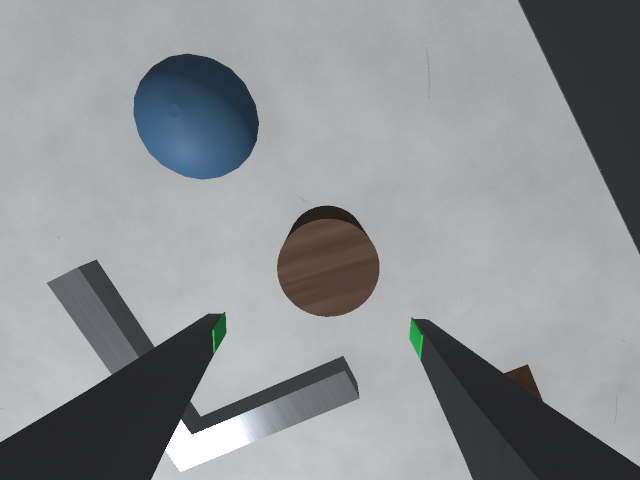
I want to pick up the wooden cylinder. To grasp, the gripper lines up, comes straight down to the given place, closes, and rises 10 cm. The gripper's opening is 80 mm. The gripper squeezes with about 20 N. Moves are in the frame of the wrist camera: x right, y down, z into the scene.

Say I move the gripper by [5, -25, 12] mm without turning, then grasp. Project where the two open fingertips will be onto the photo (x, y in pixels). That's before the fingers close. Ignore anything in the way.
[244, 263] and [414, 267]

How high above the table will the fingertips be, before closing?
42 mm

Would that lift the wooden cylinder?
Yes.

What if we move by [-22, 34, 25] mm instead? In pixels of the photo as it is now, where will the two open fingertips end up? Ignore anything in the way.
[197, 376] and [354, 380]

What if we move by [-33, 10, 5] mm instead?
[156, 341] and [334, 346]
